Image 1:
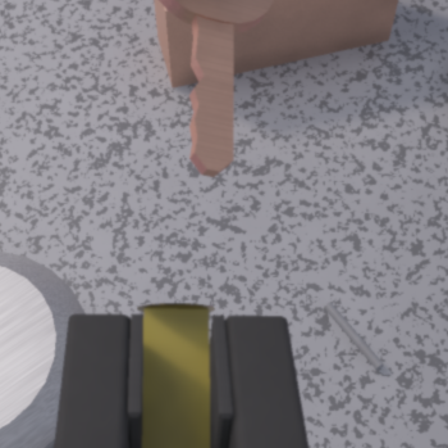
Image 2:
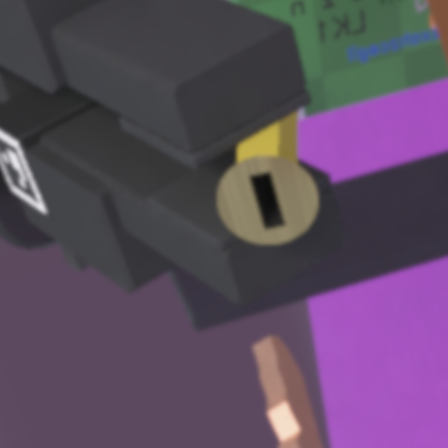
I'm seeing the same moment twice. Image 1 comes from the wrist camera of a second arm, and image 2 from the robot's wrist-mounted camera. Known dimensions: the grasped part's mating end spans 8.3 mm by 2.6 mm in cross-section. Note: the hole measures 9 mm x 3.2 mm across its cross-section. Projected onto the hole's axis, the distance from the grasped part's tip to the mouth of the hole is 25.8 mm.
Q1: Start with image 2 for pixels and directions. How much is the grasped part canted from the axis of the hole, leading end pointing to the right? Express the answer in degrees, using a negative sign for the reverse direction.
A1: -9.7
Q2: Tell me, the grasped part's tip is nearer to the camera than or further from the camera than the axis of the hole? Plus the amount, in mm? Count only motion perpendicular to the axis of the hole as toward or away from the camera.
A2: Further, 6.2 mm
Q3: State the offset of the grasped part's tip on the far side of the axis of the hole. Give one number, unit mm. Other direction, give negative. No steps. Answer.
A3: 6.2
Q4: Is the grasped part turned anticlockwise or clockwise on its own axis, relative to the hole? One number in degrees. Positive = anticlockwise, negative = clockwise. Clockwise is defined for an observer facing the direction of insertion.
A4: 18.3
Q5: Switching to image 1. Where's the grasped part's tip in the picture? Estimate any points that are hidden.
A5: (210, 173)
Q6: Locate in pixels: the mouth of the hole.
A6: (175, 309)
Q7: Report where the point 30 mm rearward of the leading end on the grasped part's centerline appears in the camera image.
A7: (211, 40)
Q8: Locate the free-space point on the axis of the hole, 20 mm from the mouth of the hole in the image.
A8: (176, 203)
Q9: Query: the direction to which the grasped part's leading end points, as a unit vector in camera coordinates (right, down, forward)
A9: [-0.04, 0.94, -0.34]
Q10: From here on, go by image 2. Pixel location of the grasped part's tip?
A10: (273, 346)
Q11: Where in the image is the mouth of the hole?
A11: (267, 200)
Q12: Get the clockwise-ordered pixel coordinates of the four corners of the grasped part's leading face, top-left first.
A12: (260, 345), (276, 335), (286, 347), (270, 357)
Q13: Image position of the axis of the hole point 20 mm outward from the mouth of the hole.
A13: (264, 281)
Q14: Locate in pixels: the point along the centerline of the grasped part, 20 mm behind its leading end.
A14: (298, 444)
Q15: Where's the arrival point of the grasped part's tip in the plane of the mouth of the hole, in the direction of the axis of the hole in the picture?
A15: (276, 239)
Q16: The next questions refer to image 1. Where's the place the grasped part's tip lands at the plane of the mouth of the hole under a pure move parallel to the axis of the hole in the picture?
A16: (211, 309)
